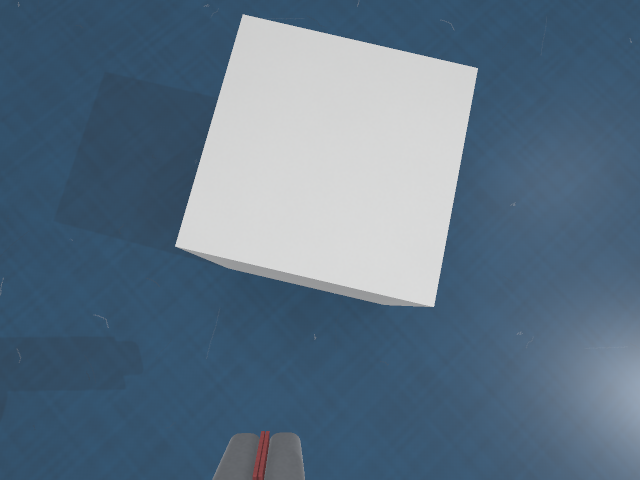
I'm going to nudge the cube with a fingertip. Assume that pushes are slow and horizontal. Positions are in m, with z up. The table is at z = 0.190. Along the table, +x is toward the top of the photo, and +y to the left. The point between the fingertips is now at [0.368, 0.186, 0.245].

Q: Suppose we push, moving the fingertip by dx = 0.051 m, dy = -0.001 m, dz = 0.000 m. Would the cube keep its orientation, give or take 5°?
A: No.

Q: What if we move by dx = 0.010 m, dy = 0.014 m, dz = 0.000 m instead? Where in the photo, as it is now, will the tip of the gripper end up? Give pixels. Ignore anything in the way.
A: [204, 408]

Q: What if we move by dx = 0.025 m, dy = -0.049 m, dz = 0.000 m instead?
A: [469, 342]

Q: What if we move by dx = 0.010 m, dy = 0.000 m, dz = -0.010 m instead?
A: [270, 398]

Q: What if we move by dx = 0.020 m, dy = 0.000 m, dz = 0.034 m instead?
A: [245, 393]
